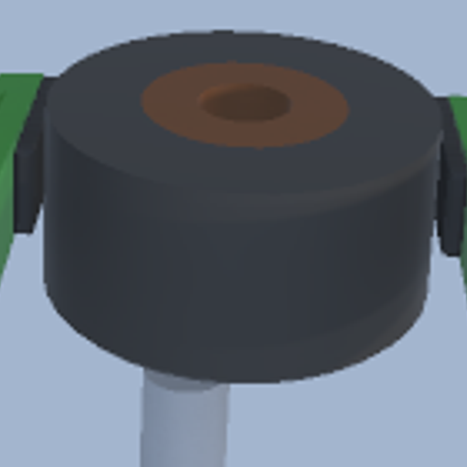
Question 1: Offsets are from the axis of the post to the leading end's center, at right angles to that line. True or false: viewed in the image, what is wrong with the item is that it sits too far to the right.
True
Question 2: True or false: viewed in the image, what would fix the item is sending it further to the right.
False
